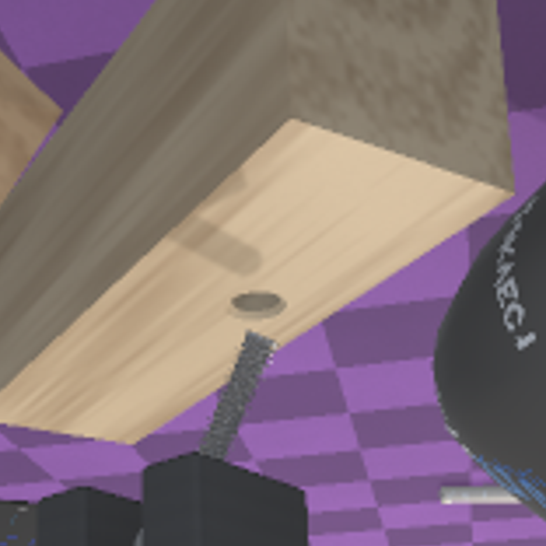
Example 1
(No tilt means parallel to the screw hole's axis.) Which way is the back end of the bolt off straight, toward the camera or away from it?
Away from the camera, by 19.8°.

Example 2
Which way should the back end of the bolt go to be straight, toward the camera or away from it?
Toward the camera, by 19.8°.

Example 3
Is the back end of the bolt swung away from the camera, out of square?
Yes

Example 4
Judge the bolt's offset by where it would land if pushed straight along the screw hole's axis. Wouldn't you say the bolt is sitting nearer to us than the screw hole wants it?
Yes

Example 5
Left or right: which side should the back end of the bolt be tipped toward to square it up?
Right

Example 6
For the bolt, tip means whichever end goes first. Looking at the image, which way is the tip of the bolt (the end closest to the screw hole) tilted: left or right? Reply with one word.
right

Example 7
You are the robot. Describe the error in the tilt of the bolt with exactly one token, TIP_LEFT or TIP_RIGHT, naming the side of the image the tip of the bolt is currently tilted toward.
TIP_RIGHT
